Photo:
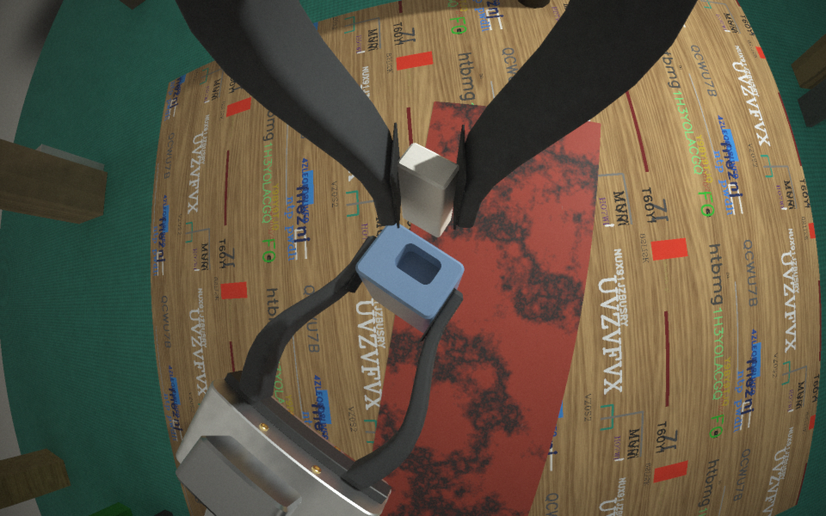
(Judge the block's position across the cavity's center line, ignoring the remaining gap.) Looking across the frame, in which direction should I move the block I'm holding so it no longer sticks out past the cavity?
To the left.

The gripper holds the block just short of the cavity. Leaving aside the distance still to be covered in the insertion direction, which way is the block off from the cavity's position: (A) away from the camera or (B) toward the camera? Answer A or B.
A

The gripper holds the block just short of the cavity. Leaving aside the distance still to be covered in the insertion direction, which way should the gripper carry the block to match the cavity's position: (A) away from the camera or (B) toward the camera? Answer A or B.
B

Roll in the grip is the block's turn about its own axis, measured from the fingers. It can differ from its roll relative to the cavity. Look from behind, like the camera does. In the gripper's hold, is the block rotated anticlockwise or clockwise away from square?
It's rotated clockwise by 30 degrees.
